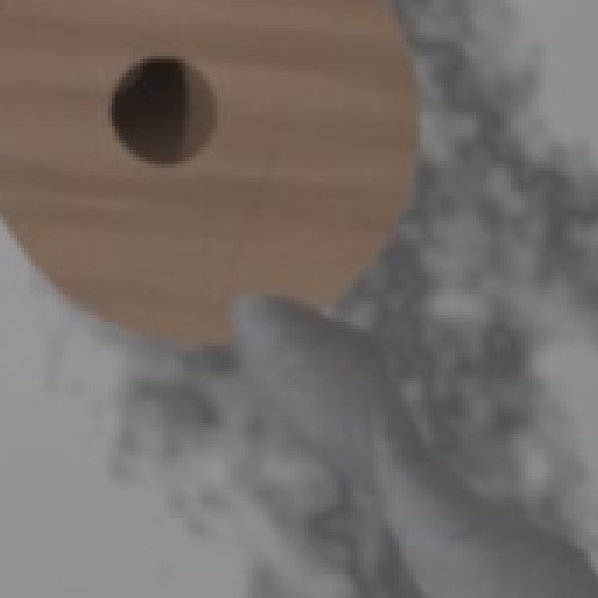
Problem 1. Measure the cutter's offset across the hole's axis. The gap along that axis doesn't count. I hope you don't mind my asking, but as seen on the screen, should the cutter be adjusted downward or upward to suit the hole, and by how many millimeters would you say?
Upward, 9.0 mm
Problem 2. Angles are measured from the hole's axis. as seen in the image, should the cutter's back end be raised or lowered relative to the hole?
it should be raised.
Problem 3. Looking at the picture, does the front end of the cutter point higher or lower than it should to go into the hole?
higher
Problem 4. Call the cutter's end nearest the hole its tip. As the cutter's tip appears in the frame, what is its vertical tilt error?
Tip tilted up
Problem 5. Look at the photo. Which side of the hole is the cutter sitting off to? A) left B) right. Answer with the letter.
B
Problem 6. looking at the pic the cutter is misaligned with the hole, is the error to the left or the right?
to the right
